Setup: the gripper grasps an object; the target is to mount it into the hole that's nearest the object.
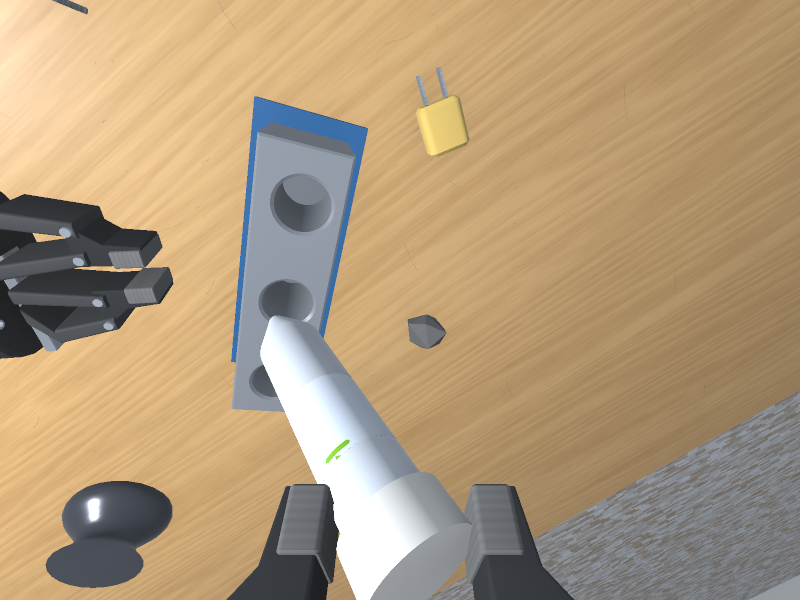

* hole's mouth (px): (287, 304)
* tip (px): (276, 321)
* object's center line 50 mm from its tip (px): (314, 386)
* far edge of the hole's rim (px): (284, 324)
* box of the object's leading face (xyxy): [269, 315, 283, 327]
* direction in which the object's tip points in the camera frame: [-0.53, -0.44, 0.73]
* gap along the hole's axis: 30 mm
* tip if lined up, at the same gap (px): (283, 335)
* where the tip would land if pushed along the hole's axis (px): (281, 291)
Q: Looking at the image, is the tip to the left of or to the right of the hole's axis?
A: left
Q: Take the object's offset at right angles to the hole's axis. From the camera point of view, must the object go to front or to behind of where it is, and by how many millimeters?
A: To behind, 7 mm
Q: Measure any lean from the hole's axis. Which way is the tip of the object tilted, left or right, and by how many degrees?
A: Left, 20.4 degrees
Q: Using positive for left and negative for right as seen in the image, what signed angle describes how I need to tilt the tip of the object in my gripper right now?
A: -20.4°
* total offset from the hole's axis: 8 mm
